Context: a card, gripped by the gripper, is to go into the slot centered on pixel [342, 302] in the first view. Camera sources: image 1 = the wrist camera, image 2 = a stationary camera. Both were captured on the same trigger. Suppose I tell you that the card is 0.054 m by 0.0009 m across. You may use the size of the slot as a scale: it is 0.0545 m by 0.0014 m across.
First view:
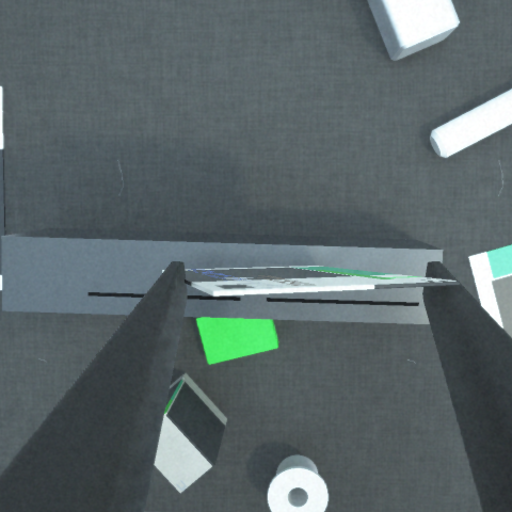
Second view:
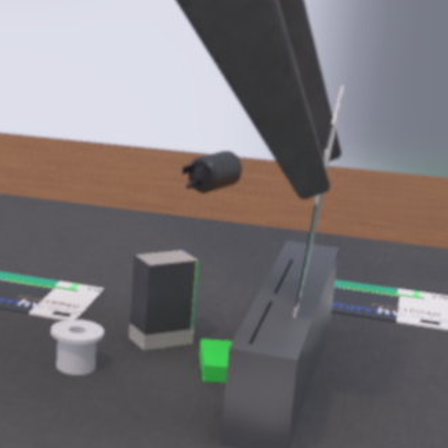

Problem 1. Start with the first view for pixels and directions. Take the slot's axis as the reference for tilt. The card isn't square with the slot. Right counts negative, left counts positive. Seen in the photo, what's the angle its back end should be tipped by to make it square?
18°
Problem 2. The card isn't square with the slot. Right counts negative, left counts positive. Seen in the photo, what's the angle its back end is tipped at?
-18°
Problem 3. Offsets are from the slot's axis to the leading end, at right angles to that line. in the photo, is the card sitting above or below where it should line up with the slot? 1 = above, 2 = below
1
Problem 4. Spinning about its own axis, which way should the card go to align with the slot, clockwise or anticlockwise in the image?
It should go clockwise.
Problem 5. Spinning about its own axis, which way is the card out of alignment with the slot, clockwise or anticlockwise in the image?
It's out anticlockwise.
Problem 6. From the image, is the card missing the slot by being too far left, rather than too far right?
Yes
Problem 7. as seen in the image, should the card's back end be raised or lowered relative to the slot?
it should be lowered.
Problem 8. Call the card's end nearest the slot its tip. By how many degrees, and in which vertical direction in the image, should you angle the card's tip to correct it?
5° up
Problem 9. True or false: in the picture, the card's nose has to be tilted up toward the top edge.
True
